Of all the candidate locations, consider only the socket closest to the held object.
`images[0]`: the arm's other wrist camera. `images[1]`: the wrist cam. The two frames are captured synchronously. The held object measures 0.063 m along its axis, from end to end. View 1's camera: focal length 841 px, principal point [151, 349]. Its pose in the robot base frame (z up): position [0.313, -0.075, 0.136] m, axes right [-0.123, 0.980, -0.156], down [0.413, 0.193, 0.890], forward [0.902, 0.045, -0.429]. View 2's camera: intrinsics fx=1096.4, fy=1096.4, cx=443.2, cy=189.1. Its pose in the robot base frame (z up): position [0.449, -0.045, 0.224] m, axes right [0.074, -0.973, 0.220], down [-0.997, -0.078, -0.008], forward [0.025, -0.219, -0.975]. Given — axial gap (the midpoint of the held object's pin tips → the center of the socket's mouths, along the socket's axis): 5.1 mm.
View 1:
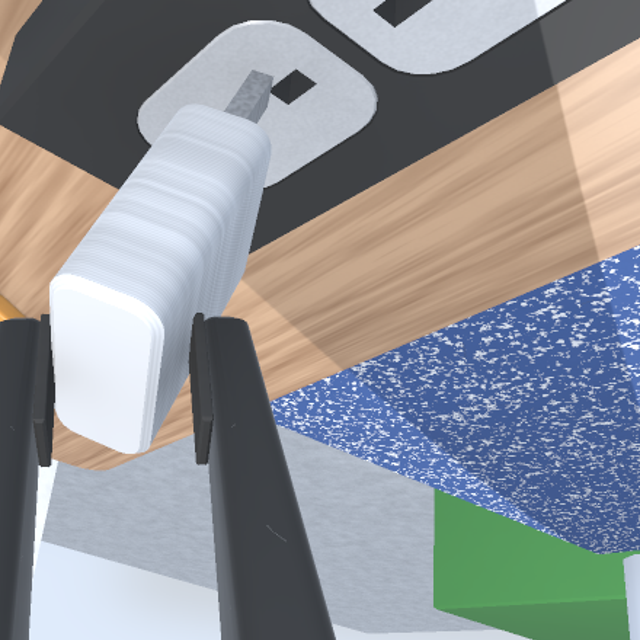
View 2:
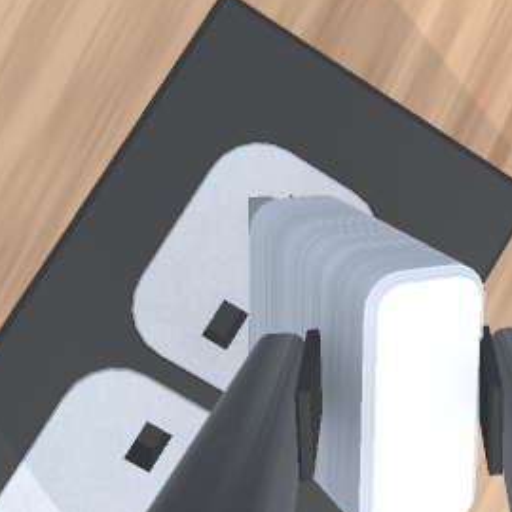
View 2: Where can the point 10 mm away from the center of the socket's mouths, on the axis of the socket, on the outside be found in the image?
[261, 275]

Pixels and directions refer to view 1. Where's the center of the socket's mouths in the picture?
[251, 117]

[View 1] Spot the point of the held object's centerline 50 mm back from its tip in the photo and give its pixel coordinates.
[137, 318]

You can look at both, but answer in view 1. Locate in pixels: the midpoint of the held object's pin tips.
[250, 137]

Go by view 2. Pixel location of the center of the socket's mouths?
[258, 271]

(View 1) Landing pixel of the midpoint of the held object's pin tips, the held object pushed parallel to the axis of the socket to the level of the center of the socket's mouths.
[253, 116]

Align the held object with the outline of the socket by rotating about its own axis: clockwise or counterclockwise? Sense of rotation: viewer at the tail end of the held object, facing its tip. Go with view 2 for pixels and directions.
clockwise

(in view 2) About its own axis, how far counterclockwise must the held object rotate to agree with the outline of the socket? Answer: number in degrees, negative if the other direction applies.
-35

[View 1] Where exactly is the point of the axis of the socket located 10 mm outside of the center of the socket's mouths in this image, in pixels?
[246, 159]

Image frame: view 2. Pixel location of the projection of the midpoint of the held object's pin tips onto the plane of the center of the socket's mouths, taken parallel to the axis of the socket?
[256, 273]

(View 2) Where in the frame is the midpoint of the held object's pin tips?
[258, 275]

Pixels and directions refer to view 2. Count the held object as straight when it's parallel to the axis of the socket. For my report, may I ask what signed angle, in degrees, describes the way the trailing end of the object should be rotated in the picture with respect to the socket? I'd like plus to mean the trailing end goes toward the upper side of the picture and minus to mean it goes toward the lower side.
+12°

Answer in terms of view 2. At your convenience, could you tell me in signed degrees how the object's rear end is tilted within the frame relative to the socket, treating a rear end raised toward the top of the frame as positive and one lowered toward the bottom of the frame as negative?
-12°

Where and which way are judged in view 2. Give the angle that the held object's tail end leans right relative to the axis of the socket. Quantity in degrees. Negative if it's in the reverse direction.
+16

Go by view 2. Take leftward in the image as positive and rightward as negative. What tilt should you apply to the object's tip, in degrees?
-16°

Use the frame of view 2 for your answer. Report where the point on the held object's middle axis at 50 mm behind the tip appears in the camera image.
[382, 374]

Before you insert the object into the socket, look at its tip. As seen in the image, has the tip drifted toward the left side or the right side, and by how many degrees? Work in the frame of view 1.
The right side, 16 degrees
